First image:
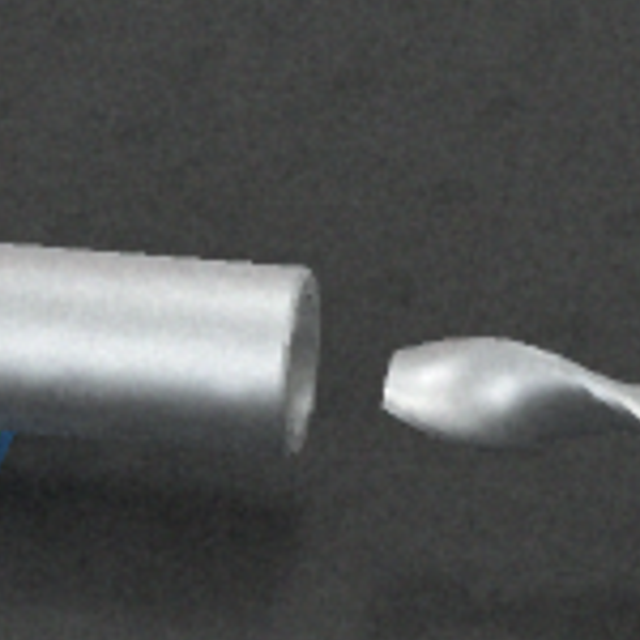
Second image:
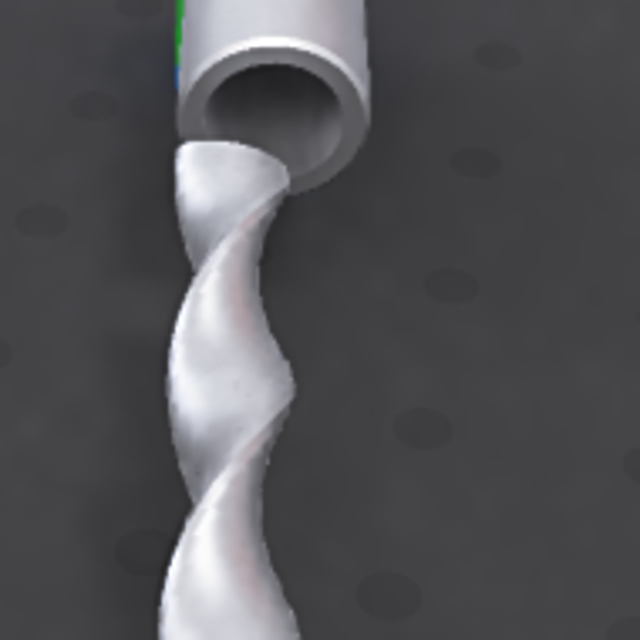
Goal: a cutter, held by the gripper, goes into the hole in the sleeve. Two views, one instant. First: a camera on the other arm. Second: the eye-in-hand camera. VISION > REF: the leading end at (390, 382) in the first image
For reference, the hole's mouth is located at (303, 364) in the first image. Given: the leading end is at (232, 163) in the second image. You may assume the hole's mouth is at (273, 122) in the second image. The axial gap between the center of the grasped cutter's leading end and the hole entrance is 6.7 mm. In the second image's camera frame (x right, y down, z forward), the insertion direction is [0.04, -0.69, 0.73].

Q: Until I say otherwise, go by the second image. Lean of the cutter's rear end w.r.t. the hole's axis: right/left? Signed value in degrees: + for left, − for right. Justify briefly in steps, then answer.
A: Leading end at (232, 163)
30 mm back along its center line: (230, 498)
If it were straight, that would be at (223, 480)
The difference has a component of 7.9 px right
At about 17.65 px/mm, that's 7.9 / 17.65 = 0.4 mm
Its rear end leans asin(0.4 / 30) = 1° that way, so its leading end points left
Answer: -1

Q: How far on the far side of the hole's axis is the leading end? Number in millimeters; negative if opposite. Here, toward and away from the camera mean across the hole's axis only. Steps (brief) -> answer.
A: The second image: leading end at (232, 163), hole at (273, 122)
The first image: leading end at (390, 382), hole at (303, 364)
Let g be the gap along the axis, d the offset away from the second image's camera, and s the offset to the right in the second image
s ≈ -2.7 mm
In the second image it looks 2.7 mm out along the axis: 0.58 g + 0.82 d + 0.01 s = 2.7
In the first image it looks 6.1 mm out along the axis: 0.98 g + 0.11 d + 0.13 s = 6.1
Solving: g = 6.7 mm, d = -1.4 mm
Answer: -1.4

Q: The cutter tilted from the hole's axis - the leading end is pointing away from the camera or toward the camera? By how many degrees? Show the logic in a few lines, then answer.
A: If it were straight, the cutter would be seen about 36° from end-on
It's seen about 39° from end-on
Its rear end leans 39 - 36 = 3° away from the camera, so its leading end points toward the camera
Answer: toward, 3°

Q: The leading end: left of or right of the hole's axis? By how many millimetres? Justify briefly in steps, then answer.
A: Leading end at (232, 163), hole at (273, 122)
Gap along the axis ≈ 6.7 mm
Pushed straight in, it lands at (234, 105)
Its miss has a component of 39.4 px left
Scale that way ≈ 14.33 px/mm
Offset = 39.4 / 14.33 = 2.7 mm
Answer: left, 2.7 mm
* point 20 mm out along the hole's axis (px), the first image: (584, 388)
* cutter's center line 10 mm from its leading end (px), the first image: (533, 399)
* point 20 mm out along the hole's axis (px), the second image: (272, 308)
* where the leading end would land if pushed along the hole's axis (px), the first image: (295, 373)

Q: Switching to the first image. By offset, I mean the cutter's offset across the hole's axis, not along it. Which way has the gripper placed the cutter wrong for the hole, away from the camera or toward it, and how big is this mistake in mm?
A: Toward the camera, 3.0 mm.
